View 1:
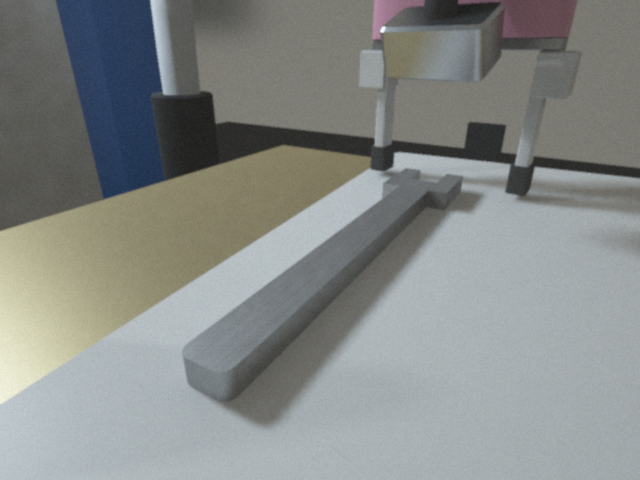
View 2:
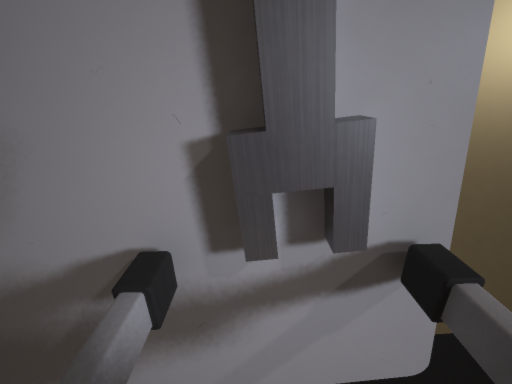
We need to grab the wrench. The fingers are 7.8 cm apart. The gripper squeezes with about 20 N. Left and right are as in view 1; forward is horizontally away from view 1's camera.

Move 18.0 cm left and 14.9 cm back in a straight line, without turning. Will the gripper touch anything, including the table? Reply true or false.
true
